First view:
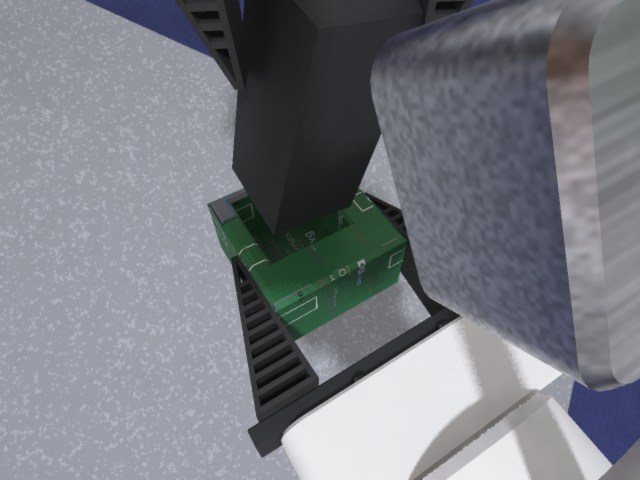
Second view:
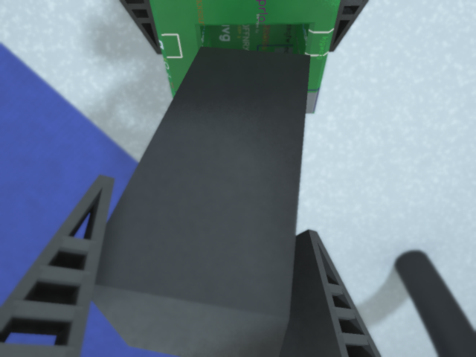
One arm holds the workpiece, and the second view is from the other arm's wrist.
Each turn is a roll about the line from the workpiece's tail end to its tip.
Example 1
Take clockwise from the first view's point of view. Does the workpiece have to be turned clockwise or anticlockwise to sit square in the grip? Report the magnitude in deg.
clockwise, 31°
